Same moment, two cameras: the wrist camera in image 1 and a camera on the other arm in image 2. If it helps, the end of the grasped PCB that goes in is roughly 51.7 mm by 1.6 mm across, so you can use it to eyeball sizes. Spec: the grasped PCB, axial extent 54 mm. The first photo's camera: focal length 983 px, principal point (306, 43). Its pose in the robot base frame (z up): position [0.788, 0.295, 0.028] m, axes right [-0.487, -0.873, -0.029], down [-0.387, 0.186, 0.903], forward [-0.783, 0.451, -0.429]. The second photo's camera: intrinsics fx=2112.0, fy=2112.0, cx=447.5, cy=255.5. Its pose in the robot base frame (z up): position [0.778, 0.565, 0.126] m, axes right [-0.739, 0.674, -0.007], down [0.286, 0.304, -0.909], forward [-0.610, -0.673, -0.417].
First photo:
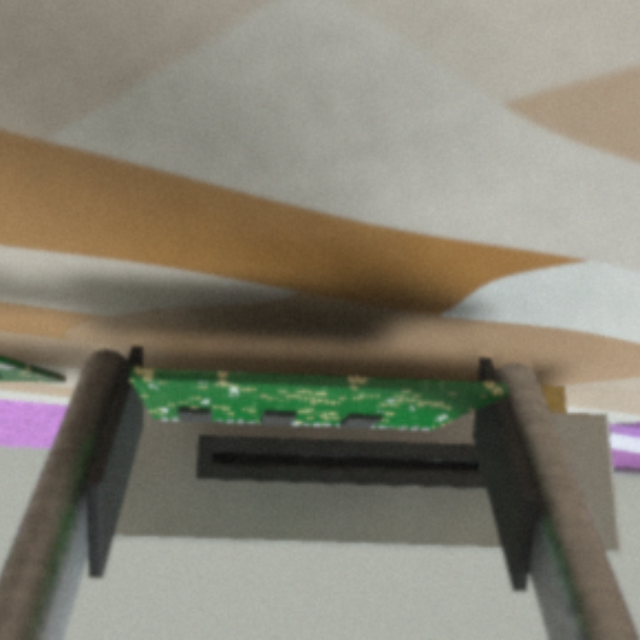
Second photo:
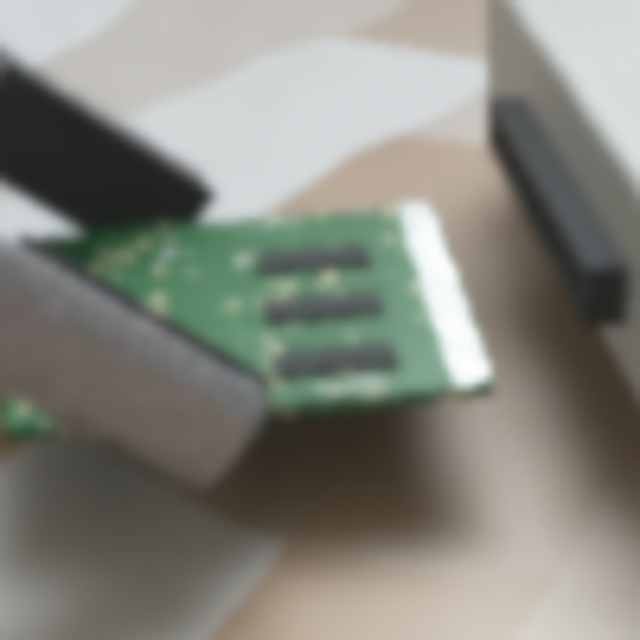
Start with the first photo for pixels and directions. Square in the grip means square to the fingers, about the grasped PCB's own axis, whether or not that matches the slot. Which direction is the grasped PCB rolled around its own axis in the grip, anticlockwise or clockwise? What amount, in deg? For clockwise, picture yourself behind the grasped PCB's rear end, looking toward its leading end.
0°
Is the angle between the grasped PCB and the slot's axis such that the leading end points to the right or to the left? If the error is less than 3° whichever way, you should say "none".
none
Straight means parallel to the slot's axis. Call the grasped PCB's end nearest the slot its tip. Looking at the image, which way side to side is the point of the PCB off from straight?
Left
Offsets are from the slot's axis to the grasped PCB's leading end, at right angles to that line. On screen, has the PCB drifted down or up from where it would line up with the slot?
Up
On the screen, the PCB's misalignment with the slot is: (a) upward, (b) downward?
(a) upward
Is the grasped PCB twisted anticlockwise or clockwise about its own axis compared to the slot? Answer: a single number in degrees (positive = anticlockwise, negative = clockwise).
0
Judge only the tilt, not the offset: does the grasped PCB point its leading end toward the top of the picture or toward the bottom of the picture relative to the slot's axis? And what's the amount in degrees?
Down, 1°
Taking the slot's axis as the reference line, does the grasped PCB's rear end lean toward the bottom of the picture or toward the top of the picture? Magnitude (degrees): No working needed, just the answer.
Up, 1°
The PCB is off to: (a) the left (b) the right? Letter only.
a
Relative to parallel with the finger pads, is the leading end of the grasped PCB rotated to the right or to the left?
Left
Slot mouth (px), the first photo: (346, 461)
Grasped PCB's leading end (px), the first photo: (293, 420)
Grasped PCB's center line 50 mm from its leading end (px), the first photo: (318, 385)
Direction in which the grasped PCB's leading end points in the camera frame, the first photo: [-0.08, 0.44, 0.89]
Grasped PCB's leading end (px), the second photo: (458, 291)
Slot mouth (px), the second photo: (532, 203)
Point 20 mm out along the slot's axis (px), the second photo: (377, 215)
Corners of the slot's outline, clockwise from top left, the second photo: (492, 124), (580, 280), (580, 295), (492, 137)
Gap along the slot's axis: 12 mm
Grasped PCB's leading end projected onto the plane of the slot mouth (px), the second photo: (551, 283)
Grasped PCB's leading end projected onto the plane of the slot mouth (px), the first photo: (291, 425)
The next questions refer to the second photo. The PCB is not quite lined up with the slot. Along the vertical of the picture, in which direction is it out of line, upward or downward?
Downward
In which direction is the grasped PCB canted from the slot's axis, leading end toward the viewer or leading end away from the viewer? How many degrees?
Toward, 2°
